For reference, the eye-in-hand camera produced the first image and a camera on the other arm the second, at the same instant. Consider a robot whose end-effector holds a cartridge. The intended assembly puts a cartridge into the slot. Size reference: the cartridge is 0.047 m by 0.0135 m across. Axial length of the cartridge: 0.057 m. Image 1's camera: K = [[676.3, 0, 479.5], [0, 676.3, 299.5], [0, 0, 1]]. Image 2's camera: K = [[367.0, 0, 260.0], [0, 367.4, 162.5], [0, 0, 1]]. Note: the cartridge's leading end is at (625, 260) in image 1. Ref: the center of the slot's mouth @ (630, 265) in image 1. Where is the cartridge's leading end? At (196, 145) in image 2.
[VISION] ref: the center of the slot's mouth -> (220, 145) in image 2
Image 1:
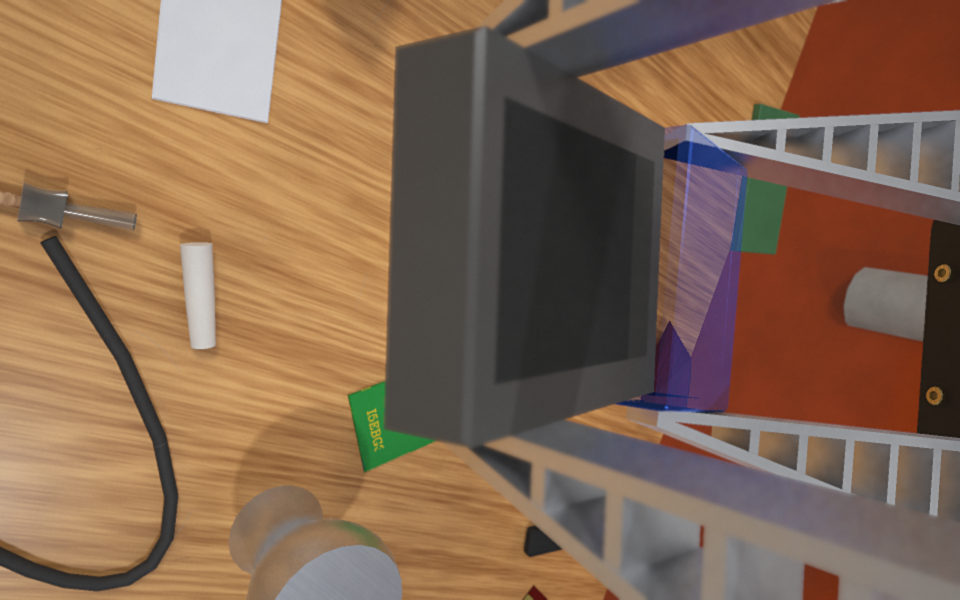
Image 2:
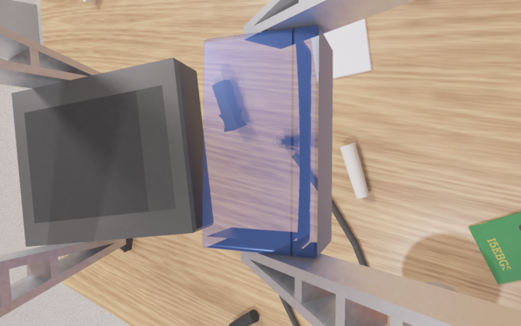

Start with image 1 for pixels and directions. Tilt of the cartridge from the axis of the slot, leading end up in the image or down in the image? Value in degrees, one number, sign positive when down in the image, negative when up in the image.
-6
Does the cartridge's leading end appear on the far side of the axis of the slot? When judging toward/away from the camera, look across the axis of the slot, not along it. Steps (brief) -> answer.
Image 1: leading end at (625, 260), slot at (630, 265)
Image 2: leading end at (196, 145), slot at (220, 145)
Let g be the gap along the axis, d the offset away from image 1's camera, and s the offset downward in image 1
s ≈ -0.6 mm
In image 1 it looks 1.1 mm out along the axis: 0.5 g + 0.87 d = 1.1
In image 2 it looks 6.7 mm out along the axis: 0.89 g - 0.44 d - 0.11 s = 6.7
Solving: g = 6.3 mm, d = -2.4 mm
So: No
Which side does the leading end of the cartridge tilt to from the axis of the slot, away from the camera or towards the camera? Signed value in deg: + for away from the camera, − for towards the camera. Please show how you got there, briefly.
If it were straight, the cartridge would be seen about 30° from end-on
It's seen about 23° from end-on
Its rear end leans 30 - 23 = 7° towards the camera, so its leading end points away from the camera
So: +7
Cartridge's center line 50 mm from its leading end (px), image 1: (463, 242)
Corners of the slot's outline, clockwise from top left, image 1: (608, 147), (678, 138), (655, 396), (584, 386)
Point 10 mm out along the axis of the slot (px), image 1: (604, 255)
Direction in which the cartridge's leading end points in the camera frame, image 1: [0.58, 0.00, 0.81]
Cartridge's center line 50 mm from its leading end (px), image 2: (52, 166)
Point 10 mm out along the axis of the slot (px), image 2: (189, 145)
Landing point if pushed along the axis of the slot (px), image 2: (216, 145)
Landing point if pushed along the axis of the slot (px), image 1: (641, 266)
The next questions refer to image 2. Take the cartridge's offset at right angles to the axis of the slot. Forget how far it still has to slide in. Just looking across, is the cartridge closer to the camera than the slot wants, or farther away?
closer
